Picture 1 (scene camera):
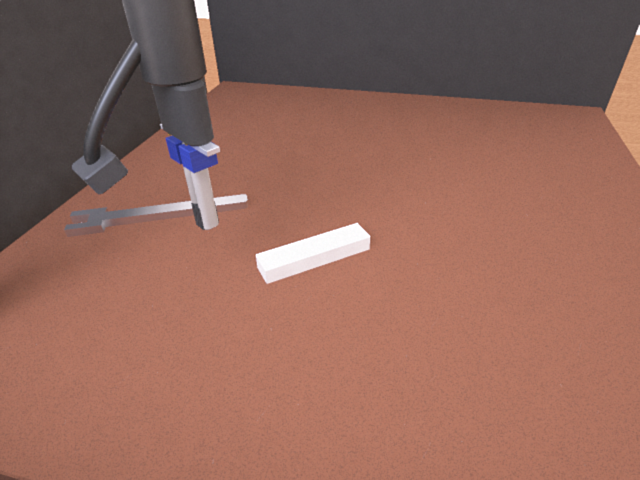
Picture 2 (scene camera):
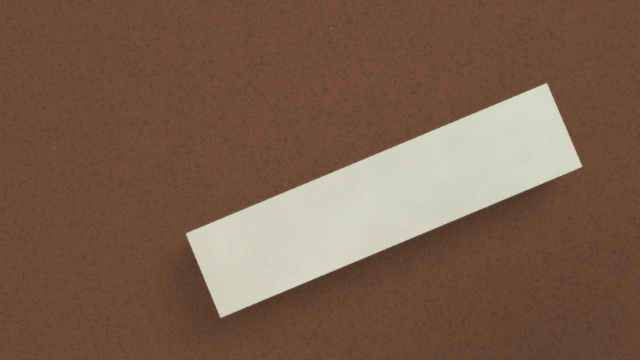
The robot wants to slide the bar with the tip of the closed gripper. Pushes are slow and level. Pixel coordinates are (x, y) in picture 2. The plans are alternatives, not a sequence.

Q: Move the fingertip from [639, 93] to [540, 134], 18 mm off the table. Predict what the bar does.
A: It slides along with almost no turn.

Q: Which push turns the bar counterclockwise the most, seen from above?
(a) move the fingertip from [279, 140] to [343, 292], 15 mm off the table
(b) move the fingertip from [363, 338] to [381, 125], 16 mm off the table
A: (a)

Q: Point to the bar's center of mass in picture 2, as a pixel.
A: [381, 199]

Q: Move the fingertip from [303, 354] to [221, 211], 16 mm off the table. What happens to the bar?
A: It slides, and turns clockwise by about 30° (seen from above).

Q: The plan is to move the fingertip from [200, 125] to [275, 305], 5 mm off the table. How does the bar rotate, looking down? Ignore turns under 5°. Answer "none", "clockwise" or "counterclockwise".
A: counterclockwise

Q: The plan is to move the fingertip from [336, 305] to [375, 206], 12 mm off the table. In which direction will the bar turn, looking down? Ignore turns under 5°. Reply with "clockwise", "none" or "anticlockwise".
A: clockwise

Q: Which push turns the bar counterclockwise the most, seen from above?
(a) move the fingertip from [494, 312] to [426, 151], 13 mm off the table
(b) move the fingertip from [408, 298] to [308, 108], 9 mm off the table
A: (a)

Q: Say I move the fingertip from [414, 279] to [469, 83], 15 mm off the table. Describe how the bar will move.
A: It slides, and turns counterclockwise by about 30° (seen from above).

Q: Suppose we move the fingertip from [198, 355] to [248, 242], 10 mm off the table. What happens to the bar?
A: It slides, and turns clockwise by about 15° (seen from above).

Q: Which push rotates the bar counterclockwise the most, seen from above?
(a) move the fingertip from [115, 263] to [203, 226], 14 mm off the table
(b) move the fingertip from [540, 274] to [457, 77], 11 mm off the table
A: (b)
